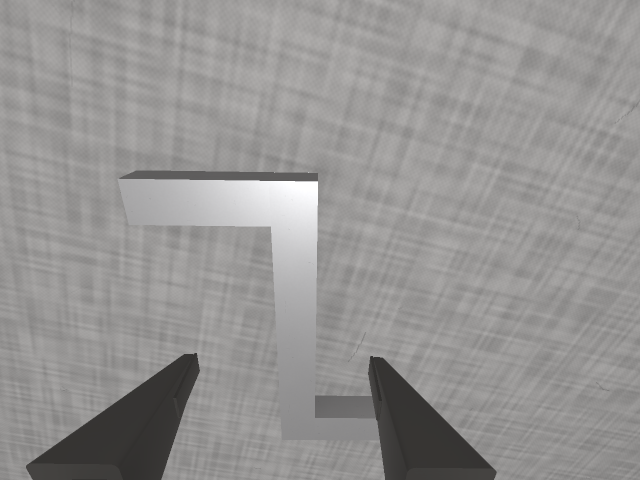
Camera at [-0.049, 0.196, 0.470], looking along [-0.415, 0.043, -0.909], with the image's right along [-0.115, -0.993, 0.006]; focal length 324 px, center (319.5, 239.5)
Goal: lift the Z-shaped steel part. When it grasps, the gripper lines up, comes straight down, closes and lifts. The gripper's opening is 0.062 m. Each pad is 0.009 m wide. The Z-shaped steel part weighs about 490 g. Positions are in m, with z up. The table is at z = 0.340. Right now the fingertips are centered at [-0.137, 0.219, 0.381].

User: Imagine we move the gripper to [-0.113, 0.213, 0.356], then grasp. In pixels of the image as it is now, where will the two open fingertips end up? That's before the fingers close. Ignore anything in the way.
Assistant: [216, 268] and [370, 272]

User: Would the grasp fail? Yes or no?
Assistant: Yes

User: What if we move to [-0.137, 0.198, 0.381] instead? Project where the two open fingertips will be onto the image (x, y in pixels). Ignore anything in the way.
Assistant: [256, 356] and [427, 359]
